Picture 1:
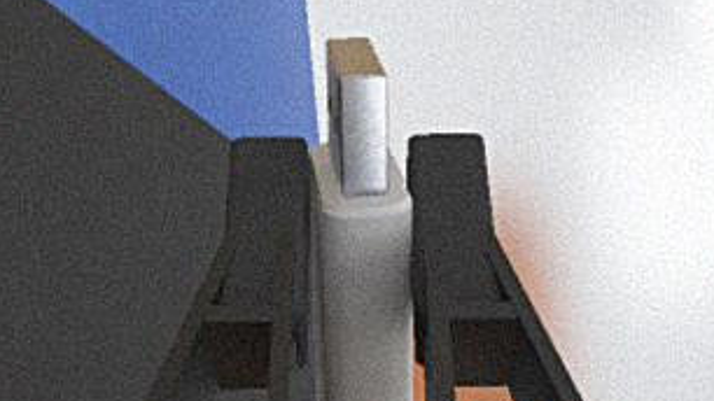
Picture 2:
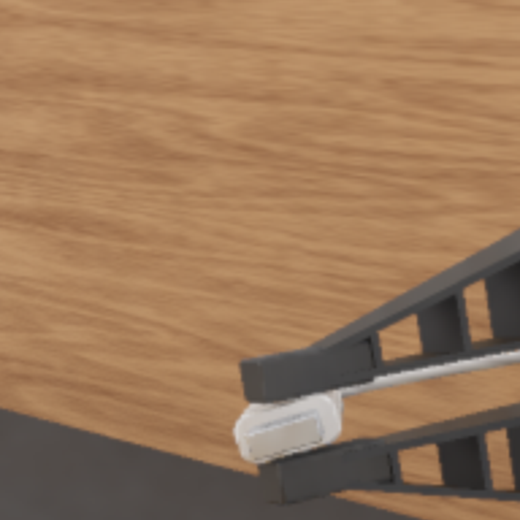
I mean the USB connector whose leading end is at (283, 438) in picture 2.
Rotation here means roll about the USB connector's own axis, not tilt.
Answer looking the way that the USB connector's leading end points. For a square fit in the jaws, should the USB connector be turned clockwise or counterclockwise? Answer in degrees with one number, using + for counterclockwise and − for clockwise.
7
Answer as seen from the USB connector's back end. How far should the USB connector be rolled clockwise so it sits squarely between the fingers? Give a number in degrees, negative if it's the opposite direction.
-7
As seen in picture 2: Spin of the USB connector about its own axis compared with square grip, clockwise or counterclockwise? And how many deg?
counterclockwise, 7°
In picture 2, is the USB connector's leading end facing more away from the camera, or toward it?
toward
